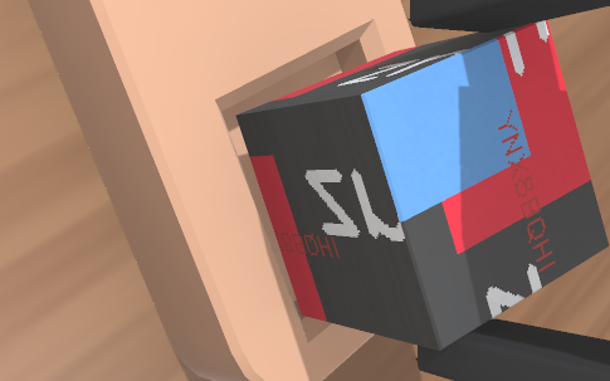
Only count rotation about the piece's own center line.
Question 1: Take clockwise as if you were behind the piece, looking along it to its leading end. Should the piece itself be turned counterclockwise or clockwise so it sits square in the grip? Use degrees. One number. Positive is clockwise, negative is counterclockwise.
+20
